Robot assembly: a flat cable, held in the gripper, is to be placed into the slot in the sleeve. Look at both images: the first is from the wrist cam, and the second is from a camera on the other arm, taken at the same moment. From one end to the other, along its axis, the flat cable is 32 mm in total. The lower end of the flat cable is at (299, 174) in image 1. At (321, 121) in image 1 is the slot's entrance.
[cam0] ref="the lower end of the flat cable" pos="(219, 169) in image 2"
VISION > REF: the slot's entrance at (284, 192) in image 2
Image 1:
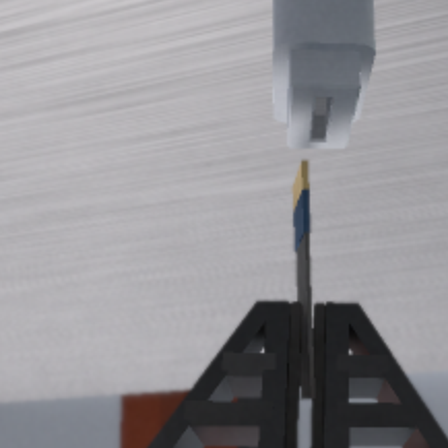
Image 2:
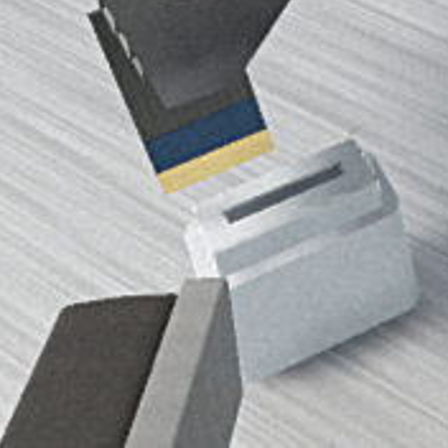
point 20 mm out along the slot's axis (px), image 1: (323, 262)
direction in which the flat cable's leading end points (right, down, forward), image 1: [-0.05, -0.99, 0.16]
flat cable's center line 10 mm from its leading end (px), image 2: (198, 117)
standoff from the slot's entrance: 6 mm
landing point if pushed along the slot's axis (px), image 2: (228, 199)
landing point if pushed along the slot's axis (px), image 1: (299, 138)

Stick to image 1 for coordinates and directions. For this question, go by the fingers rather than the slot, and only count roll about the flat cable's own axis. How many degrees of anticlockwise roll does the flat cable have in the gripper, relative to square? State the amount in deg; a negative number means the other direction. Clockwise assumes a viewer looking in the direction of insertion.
-6

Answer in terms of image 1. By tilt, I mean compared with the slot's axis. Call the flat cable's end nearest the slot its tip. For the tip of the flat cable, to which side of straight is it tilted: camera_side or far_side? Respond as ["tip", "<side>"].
["tip", "camera_side"]

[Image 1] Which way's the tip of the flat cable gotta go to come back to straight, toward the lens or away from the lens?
Away

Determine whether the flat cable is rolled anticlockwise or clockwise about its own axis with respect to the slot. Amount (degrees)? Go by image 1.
clockwise, 3°

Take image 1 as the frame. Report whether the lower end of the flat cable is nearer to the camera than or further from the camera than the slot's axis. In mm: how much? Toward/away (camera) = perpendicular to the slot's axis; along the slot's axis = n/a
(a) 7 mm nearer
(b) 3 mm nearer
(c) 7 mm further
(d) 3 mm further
c

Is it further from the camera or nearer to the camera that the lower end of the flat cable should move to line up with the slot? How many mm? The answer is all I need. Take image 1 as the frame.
nearer, 7 mm

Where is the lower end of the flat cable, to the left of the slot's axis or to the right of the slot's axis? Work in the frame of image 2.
left

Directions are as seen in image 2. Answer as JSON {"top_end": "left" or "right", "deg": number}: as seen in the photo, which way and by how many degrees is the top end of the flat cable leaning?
{"top_end": "left", "deg": 3}
